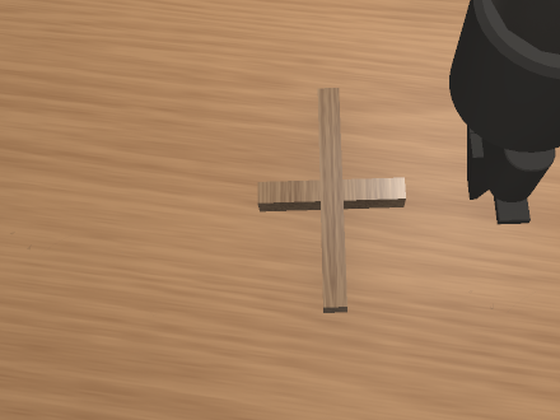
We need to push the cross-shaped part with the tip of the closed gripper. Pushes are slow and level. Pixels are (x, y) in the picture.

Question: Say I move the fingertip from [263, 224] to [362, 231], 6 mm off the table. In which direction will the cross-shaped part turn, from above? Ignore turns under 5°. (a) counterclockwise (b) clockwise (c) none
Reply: a
